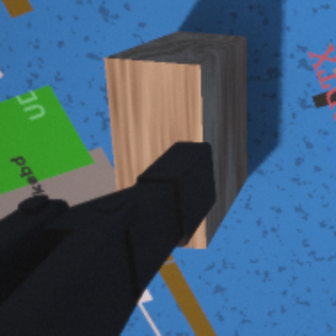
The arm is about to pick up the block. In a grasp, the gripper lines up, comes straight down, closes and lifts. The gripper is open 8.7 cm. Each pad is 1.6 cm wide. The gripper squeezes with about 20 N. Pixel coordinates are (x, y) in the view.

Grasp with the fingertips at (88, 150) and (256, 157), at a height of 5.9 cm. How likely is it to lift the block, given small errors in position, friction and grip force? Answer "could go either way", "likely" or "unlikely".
likely
